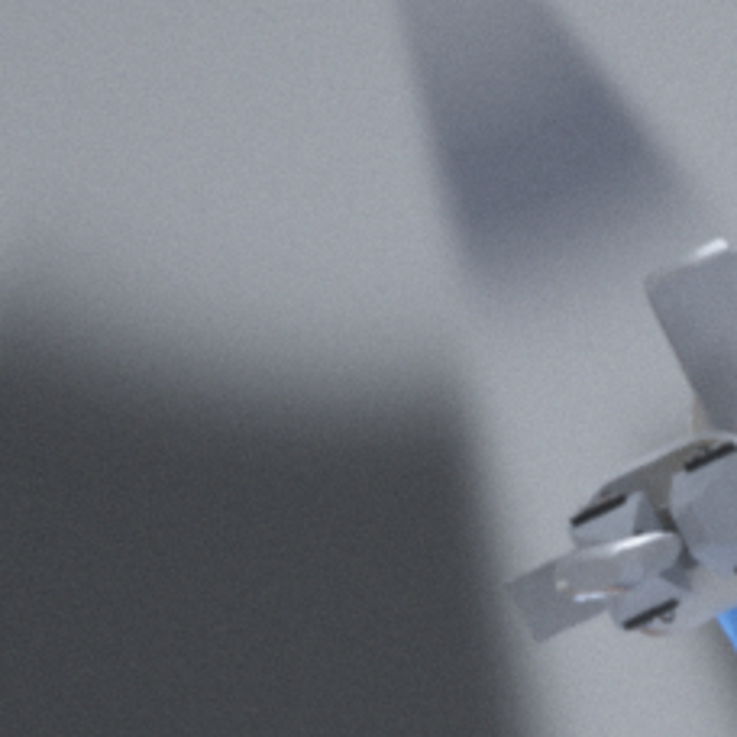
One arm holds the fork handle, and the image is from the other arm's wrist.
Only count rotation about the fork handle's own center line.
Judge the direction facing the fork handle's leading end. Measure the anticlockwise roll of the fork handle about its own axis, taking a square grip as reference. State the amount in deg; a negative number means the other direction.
-17
